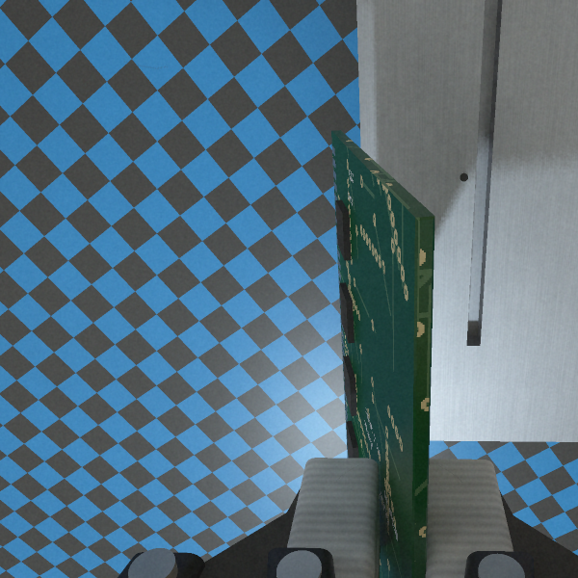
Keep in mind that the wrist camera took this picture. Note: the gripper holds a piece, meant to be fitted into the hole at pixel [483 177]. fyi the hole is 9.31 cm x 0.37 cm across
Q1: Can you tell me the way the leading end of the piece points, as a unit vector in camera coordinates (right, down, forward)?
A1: [-0.19, -0.39, 0.90]
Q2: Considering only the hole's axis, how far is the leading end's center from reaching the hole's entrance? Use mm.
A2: Unclear from nearly end-on: probably 30 to 44 mm. A look from the side would settle it.
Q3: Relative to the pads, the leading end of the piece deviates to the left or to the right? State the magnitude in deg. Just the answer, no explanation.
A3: 13° left
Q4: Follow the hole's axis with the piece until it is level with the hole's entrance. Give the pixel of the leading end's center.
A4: (359, 288)
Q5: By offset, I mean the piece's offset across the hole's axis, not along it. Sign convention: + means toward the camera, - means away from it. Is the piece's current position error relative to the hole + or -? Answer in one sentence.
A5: The error is -.
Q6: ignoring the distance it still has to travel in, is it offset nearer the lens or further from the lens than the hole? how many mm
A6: further from the lens, 25.3 mm
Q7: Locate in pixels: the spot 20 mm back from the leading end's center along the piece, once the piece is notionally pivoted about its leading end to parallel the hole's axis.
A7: (336, 428)
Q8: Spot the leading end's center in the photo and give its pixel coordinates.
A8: (346, 365)
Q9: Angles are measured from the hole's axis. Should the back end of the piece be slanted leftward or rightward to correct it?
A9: It should be slanted leftward.
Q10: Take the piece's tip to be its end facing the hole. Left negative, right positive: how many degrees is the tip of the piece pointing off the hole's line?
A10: -13°
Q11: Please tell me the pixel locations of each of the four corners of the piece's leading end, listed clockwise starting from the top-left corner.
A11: (331, 144), (341, 143), (357, 526), (350, 527)
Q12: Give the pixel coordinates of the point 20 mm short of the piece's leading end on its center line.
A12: (364, 427)
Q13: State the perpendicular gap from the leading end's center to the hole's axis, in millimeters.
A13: 42.5
